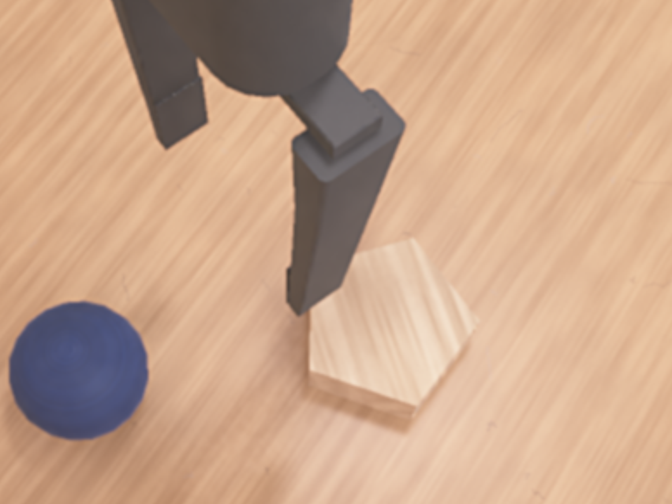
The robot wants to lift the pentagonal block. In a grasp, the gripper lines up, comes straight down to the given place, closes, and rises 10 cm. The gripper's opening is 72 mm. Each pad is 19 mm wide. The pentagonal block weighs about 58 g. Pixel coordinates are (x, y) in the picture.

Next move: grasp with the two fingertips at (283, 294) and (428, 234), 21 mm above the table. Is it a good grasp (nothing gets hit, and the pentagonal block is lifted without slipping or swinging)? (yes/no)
yes
